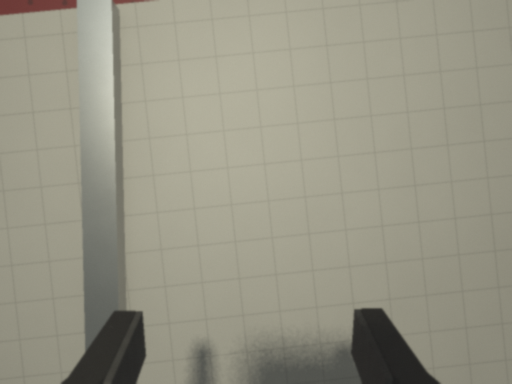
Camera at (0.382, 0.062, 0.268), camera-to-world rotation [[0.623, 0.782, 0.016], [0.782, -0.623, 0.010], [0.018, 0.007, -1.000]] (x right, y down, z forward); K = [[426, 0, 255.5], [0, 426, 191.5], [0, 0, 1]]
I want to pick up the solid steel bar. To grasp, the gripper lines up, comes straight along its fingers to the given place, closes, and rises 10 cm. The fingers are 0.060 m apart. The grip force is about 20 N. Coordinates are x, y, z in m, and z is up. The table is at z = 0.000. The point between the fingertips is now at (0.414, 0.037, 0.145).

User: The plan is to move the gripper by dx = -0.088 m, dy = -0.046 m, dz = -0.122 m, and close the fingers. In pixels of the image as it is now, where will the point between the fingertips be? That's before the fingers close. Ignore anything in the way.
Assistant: (90, 191)

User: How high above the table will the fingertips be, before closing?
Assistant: 0.023 m

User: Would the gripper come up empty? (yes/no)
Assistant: yes

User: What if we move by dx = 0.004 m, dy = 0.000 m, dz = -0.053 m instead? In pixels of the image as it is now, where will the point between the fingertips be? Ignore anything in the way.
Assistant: (254, 296)

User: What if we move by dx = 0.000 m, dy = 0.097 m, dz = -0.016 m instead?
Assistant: (478, 131)
